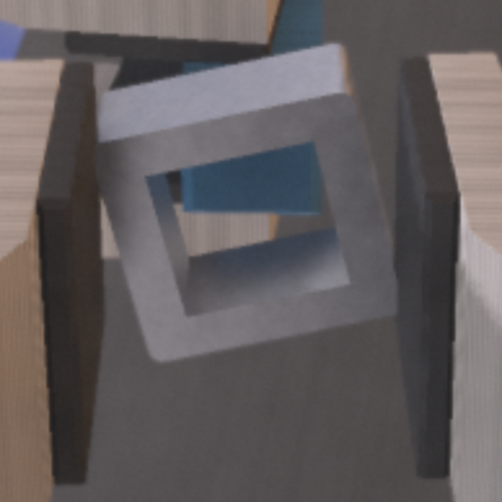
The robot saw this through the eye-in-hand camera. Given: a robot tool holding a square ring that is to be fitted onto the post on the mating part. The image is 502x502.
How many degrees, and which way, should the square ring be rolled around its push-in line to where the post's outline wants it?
12° clockwise.

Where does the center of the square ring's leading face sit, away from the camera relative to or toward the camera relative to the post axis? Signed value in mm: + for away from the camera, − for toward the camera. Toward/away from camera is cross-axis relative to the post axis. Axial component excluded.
-2.6

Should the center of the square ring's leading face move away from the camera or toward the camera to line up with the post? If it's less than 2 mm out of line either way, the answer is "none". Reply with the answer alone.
Away

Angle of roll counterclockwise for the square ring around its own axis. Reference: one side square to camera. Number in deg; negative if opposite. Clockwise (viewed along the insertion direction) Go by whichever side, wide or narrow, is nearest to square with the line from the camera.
12

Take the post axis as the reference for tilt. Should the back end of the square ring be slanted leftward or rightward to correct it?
It should be slanted leftward.

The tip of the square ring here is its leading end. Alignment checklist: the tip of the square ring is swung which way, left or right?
left

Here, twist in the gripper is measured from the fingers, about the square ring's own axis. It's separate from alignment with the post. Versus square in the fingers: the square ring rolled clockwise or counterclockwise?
Counterclockwise

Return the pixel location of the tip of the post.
(251, 159)

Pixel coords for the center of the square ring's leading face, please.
(248, 173)

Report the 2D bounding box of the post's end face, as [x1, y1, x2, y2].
[190, 106, 310, 211]

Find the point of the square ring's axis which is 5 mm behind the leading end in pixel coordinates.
(248, 210)

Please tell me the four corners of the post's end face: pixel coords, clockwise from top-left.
(190, 106), (310, 108), (310, 211), (192, 210)

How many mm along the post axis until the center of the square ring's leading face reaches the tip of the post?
5.9 mm

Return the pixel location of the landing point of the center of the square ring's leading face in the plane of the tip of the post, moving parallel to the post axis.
(251, 133)

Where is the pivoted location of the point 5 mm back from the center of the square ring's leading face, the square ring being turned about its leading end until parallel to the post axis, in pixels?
(245, 211)

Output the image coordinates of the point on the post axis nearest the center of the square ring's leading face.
(248, 201)
